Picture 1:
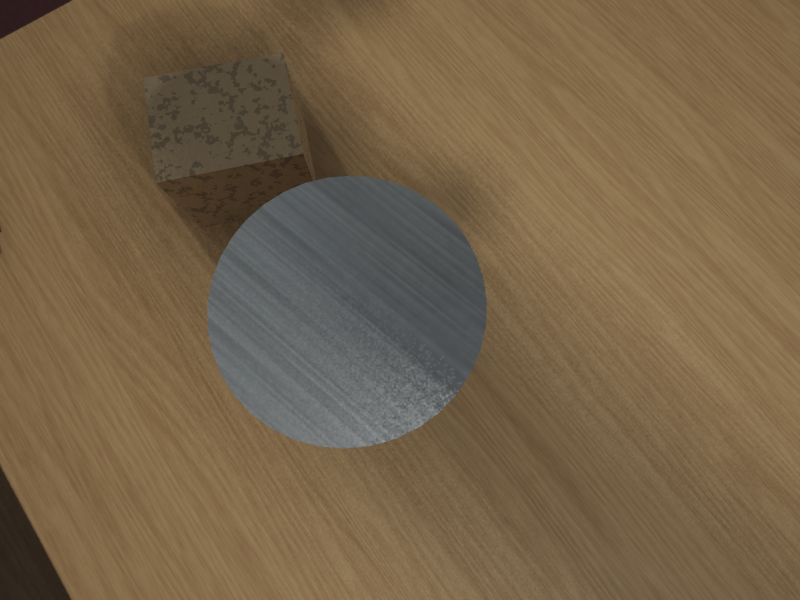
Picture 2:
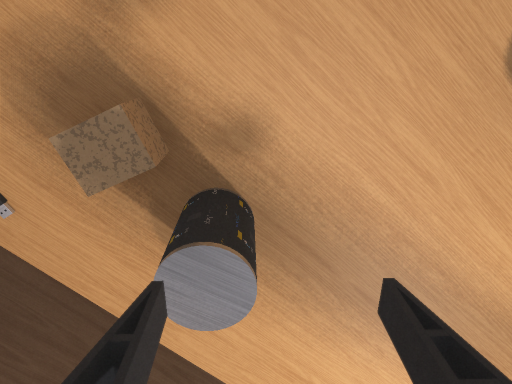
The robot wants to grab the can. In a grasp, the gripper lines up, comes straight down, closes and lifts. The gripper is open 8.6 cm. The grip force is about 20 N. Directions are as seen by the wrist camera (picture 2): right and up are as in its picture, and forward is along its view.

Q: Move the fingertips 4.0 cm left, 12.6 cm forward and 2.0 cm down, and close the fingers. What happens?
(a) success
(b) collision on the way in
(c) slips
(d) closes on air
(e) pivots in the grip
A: a

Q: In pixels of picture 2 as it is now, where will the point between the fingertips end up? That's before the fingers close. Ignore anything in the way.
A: [213, 272]

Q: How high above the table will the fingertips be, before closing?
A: 8.8 cm

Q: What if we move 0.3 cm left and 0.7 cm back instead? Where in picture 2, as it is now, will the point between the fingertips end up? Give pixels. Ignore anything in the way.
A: [265, 303]

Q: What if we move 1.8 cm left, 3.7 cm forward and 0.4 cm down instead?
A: [234, 282]

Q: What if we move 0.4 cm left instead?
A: [262, 297]

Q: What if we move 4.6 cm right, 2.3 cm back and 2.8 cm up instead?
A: [414, 233]

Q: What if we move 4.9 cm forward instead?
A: [268, 269]

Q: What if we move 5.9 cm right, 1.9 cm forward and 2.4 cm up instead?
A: [400, 232]

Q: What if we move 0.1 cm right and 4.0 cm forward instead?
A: [271, 273]

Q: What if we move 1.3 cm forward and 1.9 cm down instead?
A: [272, 331]
